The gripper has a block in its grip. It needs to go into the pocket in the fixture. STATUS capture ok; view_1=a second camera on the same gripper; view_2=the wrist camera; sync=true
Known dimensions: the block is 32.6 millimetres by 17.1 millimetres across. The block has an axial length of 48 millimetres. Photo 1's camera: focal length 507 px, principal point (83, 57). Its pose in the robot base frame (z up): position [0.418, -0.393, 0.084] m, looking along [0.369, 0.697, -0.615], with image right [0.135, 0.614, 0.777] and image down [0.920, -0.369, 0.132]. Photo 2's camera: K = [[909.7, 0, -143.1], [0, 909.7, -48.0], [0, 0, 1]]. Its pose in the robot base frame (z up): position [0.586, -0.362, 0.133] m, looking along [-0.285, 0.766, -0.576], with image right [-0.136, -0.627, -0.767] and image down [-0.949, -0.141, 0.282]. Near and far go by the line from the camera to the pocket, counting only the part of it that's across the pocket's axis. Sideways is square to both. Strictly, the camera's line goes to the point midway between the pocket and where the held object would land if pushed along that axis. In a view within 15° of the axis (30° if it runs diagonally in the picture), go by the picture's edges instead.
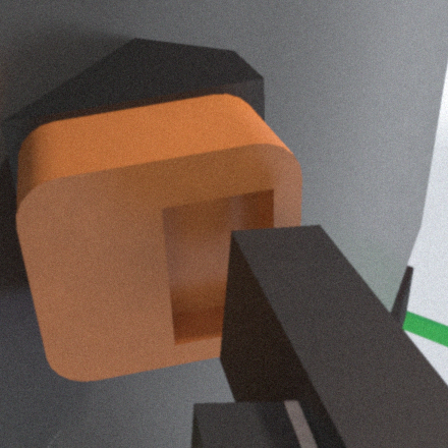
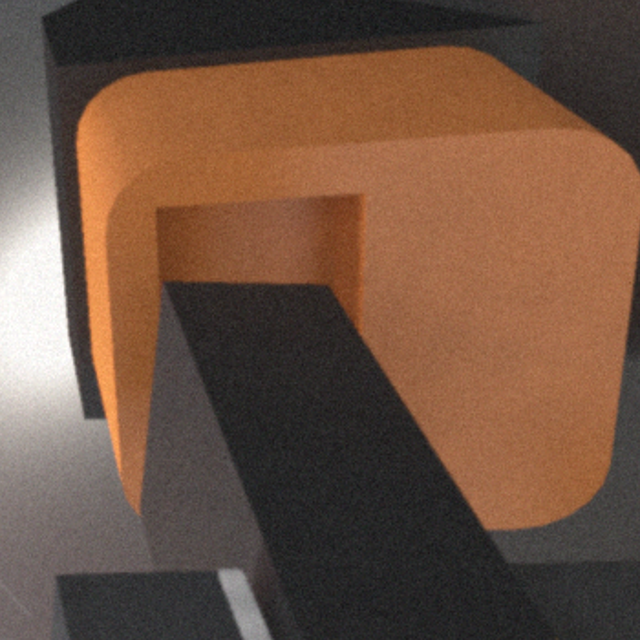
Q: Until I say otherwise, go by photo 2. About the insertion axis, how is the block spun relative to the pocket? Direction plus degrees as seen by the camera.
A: CW 7°

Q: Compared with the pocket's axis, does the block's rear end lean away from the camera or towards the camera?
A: away

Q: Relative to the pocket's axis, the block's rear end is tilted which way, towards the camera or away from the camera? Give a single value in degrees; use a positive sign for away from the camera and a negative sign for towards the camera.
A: 2
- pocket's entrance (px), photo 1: (221, 271)
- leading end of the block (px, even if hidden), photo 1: (265, 291)
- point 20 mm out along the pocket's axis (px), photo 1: (260, 356)
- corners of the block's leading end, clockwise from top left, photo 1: (234, 231), (311, 225), (293, 345), (222, 351)
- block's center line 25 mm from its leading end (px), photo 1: (332, 416)
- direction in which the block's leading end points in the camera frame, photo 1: [-0.08, -0.33, 0.94]
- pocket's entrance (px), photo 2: (260, 340)
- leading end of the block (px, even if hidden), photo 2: (225, 396)
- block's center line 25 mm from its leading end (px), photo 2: (318, 621)
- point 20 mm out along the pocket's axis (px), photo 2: (329, 482)
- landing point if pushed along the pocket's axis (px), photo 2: (206, 348)
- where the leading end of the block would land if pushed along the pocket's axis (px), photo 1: (249, 263)

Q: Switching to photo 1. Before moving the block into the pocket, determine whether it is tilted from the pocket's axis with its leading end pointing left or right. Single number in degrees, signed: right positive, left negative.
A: 0
